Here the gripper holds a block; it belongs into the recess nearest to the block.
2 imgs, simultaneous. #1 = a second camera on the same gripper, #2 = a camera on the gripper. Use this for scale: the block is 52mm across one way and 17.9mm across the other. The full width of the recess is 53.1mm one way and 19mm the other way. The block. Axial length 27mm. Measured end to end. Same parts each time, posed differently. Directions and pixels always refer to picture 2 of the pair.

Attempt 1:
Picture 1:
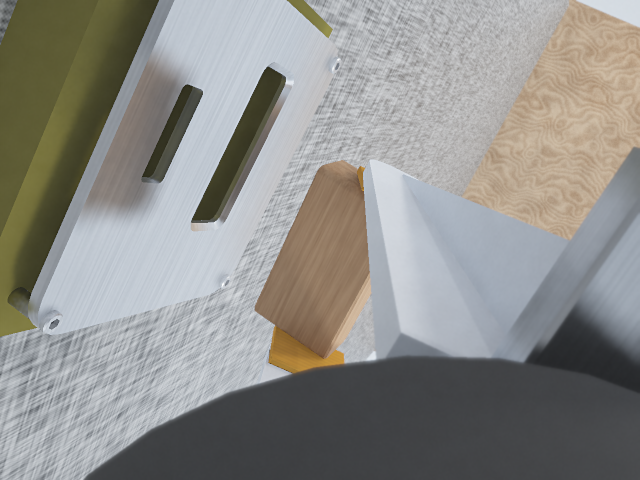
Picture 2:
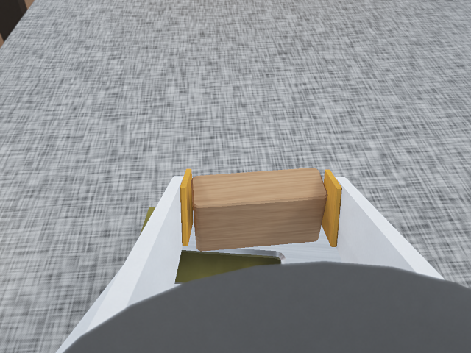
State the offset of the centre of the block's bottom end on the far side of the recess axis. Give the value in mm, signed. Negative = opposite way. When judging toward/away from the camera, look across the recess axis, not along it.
-2.2
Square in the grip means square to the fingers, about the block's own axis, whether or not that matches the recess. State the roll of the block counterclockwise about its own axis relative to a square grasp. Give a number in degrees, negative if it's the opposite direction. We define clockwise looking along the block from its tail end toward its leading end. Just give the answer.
7
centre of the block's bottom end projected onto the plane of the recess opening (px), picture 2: x=254, y=270
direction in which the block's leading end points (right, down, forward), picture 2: [-0.01, 0.74, 0.68]

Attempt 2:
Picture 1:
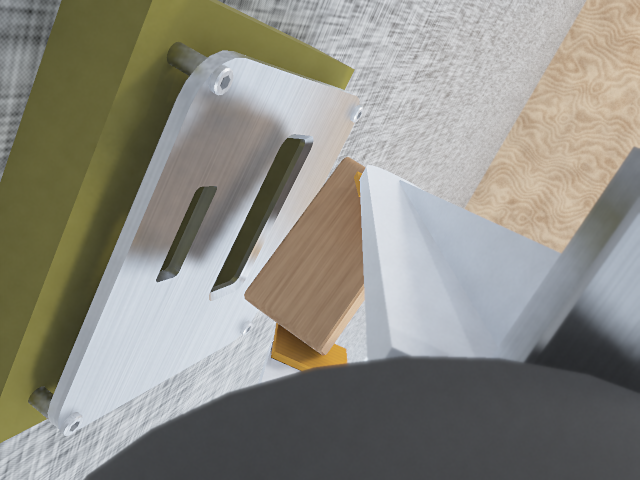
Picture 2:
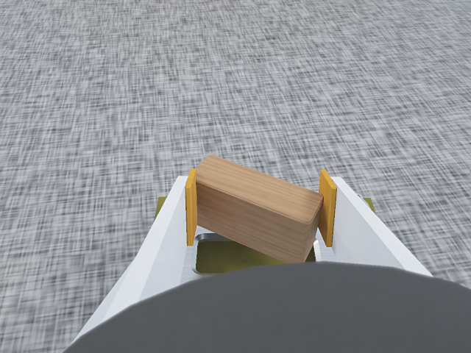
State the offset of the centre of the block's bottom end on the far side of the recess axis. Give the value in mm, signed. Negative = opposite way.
2.9
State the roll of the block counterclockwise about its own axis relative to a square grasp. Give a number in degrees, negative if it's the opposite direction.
-27
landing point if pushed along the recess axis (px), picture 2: x=251, y=247
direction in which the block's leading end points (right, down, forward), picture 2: [-0.03, 0.74, 0.67]
